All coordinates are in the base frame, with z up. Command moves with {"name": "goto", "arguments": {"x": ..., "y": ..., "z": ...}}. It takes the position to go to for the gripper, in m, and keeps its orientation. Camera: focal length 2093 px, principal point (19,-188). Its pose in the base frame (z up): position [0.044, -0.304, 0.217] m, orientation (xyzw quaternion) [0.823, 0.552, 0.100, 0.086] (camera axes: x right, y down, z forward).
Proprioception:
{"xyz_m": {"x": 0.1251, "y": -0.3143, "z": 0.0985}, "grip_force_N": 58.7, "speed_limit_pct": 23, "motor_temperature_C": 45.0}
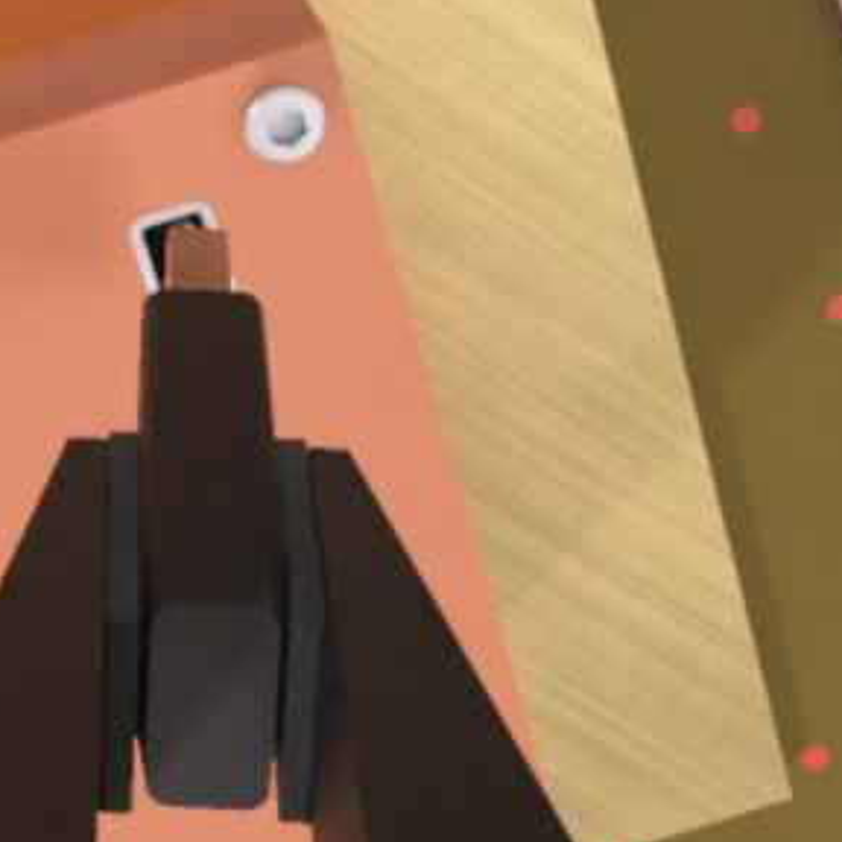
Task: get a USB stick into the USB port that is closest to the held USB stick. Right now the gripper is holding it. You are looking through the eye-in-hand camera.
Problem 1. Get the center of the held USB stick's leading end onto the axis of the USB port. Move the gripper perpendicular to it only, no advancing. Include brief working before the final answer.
Now at {"x": 0.1251, "y": -0.3143, "z": 0.0985}
Move by {"x": 0.0054, "y": -0.0005, "z": 0.0000}
x: 0.1251 + 0.0054 = 0.1305
y: -0.3143 - 0.0005 = -0.3148
z: 0.0985 + 0.0000 = 0.0985
Final answer: {"name": "goto", "arguments": {"x": 0.1305, "y": -0.3148, "z": 0.0985}}

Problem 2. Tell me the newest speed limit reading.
23%

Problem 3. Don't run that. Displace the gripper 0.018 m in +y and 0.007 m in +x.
{"name": "goto", "arguments": {"x": 0.1321, "y": -0.2963, "z": 0.0985}}
